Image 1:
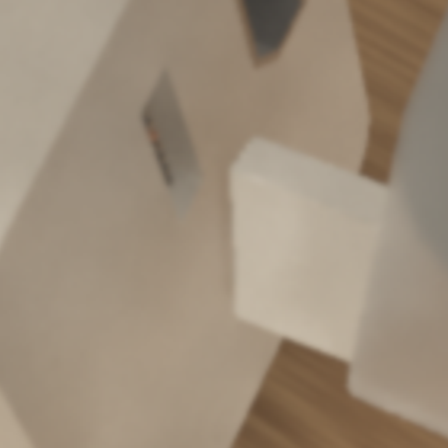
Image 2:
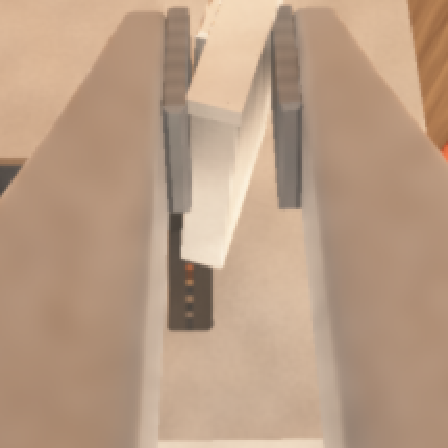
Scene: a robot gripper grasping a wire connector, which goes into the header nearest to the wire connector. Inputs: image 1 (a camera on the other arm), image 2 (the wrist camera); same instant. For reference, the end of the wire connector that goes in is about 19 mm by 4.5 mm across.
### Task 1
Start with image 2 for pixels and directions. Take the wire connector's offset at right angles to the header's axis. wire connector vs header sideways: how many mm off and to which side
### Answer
3.7 mm, right
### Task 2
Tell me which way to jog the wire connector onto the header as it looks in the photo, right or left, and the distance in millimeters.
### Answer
Left, 3.7 millimeters
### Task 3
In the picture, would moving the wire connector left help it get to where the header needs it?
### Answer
Yes
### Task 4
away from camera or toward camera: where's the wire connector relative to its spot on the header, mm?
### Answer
away from camera, 2.9 mm
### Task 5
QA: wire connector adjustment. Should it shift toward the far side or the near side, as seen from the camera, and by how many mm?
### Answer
Near side, 2.9 mm
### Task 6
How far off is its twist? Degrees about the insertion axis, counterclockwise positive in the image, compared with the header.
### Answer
-15.8
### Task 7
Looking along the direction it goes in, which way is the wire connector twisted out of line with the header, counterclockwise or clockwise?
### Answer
It's twisted 15.8° clockwise out of line.
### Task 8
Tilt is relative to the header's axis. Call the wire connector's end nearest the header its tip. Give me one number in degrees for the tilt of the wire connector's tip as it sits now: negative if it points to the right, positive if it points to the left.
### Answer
+2.3°
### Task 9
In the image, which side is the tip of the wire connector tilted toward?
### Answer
Left
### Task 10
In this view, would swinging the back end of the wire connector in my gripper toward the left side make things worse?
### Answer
No
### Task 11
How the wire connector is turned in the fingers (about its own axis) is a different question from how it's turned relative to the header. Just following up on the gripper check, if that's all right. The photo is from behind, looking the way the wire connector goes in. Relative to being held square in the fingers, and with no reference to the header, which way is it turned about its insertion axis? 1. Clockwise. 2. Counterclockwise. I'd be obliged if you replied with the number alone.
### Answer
1
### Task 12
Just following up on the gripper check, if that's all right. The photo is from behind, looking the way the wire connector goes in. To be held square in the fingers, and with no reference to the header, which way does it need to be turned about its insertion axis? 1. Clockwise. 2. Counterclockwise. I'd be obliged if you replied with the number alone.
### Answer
2
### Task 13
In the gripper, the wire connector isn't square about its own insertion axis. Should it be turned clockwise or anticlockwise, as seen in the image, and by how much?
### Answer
anticlockwise, 15.8°
